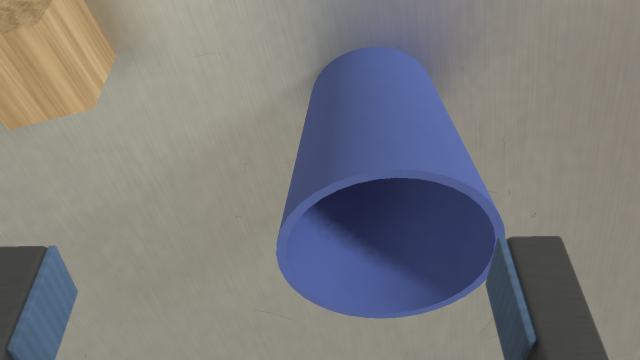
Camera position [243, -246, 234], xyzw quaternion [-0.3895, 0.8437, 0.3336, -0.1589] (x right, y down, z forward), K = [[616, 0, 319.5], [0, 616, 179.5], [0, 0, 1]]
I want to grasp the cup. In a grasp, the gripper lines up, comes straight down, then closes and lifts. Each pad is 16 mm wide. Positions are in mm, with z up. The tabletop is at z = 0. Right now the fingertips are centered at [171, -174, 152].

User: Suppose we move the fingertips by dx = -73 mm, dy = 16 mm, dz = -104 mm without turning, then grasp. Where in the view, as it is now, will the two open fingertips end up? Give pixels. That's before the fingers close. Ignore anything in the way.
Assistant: [273, 169] and [492, 164]

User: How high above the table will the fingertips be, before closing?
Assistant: 49 mm

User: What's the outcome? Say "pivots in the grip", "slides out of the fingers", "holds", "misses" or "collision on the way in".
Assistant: holds
